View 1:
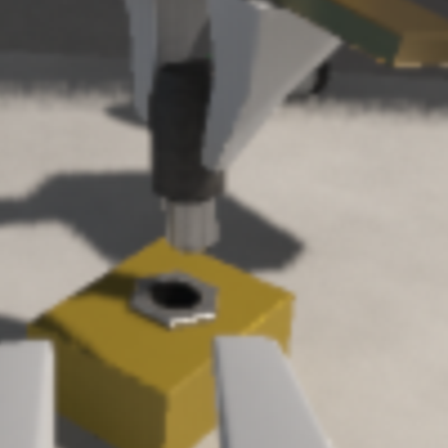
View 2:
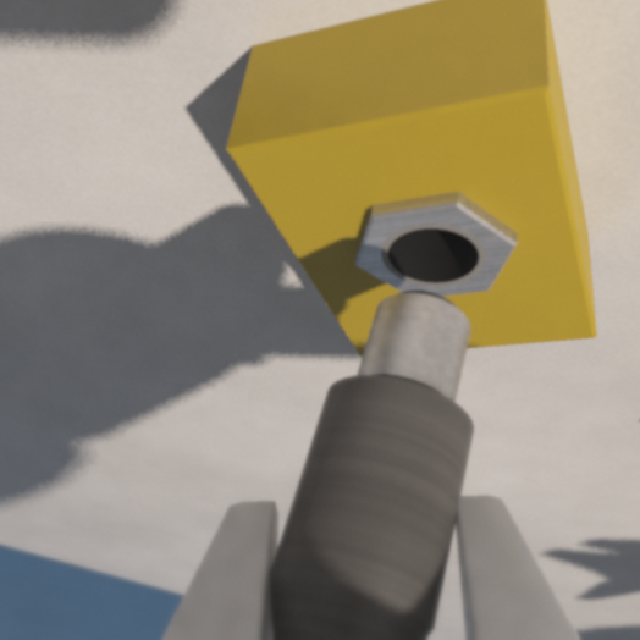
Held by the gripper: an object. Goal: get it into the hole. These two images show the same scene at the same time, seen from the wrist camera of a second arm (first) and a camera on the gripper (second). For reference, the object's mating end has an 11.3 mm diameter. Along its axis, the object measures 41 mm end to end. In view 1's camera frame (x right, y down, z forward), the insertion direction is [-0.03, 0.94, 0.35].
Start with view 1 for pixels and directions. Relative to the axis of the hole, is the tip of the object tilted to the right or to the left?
Right
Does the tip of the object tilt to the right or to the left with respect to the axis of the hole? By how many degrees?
Right, 6.3°
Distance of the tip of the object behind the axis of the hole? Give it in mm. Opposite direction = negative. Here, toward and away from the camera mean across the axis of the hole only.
3.1
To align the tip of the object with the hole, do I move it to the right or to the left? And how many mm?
Left, 2.9 mm
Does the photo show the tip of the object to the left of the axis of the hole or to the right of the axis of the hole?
Right
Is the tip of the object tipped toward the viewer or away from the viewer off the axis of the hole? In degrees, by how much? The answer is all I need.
Toward, 6.9°
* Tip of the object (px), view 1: [191, 246]
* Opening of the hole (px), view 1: [175, 295]
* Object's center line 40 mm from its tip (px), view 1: [184, 73]
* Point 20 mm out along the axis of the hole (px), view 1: [180, 217]
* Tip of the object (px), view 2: [426, 309]
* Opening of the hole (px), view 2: [433, 256]
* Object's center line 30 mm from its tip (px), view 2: [362, 557]
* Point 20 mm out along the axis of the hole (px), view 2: [425, 393]
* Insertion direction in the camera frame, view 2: [0.12, -0.82, 0.56]
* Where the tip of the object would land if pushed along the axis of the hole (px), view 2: [430, 236]
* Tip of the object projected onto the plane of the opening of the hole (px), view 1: [188, 288]
